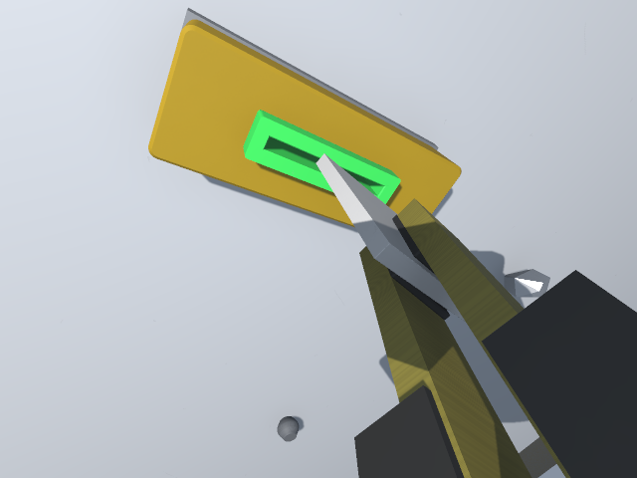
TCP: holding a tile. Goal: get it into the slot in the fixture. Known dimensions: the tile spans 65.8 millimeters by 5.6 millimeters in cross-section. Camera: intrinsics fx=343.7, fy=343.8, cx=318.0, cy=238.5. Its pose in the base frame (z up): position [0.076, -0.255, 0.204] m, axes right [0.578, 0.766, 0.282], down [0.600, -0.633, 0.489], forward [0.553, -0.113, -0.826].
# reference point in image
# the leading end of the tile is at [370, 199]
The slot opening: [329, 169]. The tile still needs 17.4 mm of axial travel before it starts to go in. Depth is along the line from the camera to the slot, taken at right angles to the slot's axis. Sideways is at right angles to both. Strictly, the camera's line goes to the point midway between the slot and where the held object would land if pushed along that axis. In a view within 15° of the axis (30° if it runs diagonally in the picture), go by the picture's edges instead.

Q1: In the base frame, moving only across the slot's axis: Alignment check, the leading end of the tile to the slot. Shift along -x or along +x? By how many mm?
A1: 16.8 mm -x

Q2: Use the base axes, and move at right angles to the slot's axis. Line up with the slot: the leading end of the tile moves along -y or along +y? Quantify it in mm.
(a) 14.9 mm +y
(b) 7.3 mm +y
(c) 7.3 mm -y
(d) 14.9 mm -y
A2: c

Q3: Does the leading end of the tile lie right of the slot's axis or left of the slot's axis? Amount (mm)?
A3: 7.9 mm right

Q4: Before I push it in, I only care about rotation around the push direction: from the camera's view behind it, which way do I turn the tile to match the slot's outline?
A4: Counterclockwise

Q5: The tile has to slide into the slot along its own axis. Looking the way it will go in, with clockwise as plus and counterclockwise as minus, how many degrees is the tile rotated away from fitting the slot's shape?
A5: +14.1°

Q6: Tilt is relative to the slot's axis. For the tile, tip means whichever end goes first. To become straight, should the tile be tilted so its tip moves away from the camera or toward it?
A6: It should be tilted so its tip moves toward the camera.

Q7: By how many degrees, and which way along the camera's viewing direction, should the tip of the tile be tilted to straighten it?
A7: 4.4° toward the camera

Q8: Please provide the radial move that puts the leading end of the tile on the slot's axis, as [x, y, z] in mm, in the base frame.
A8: [-16.8, -7.3, 0.1]

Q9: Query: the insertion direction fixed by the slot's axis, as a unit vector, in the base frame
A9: [-0.04, 0.09, -1.00]

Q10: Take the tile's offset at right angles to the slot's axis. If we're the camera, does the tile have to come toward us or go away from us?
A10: toward us

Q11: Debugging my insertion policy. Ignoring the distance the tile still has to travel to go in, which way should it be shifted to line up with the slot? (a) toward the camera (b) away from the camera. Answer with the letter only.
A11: a

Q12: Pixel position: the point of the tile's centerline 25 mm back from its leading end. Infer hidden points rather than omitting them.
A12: [390, 224]

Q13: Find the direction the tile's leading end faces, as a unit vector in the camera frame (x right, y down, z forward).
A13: [-0.21, -0.51, 0.83]

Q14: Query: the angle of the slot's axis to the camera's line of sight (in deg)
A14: 28.7

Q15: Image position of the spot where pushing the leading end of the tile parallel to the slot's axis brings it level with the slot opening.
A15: [358, 183]

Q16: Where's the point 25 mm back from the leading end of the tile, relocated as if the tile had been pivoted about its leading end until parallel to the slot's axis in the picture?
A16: [391, 227]
